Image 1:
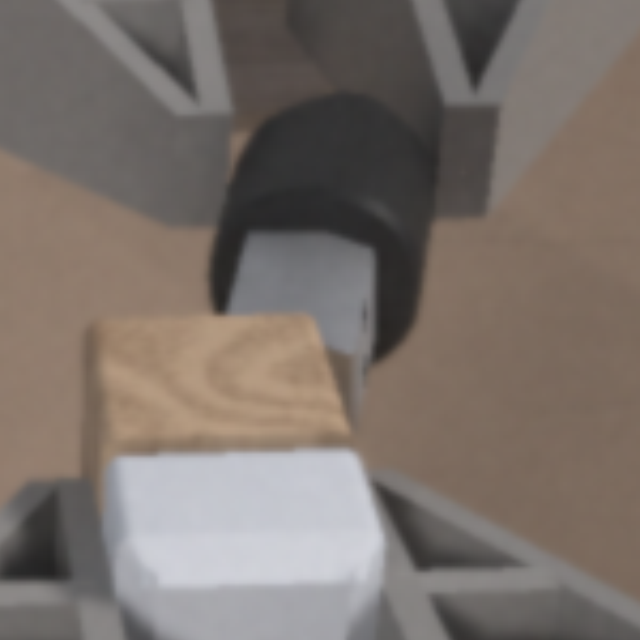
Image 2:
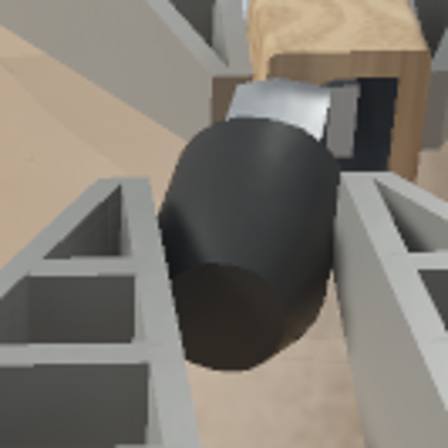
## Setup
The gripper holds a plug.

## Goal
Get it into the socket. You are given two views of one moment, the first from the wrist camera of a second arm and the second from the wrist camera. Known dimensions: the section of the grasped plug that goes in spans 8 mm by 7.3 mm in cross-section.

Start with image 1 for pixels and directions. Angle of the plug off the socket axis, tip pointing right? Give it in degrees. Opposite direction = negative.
-15
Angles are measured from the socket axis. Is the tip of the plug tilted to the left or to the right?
The tip is tilted to the left.
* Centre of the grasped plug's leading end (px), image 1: [289, 394]
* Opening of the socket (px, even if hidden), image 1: [195, 423]
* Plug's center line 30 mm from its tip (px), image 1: [342, 153]
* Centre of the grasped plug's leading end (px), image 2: [278, 123]
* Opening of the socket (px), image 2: [343, 126]
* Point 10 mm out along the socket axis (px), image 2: [362, 191]
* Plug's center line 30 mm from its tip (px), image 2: [222, 317]
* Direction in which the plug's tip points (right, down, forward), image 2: [0.27, -0.53, 0.81]
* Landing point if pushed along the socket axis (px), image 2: [276, 116]
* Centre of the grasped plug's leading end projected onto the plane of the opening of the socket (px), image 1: [292, 404]
